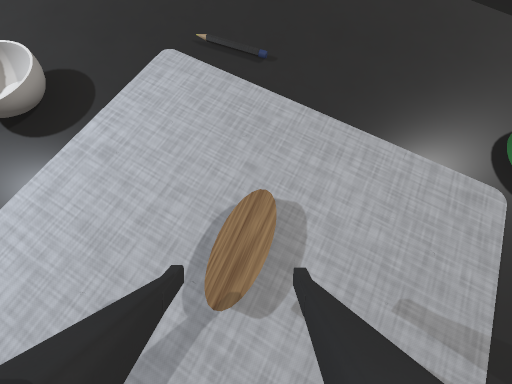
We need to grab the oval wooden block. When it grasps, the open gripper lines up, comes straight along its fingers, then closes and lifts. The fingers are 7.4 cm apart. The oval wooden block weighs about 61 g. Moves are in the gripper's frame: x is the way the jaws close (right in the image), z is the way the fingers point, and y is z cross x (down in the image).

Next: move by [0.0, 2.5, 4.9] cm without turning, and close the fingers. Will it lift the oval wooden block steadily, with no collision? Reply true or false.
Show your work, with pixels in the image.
Open fingertips: [204, 270] and [281, 271]
Their height above the table: 0.8 cm
Way in: clear.
The fingers overlap it by 1.9 cm from their tips.
Width at the pads: 4.7 cm
Once gripped, the pads press on it about 10° from head-on.
Weight: about 61 g
Center of mass: [243, 244]
The pads can hold that.
Answer: true
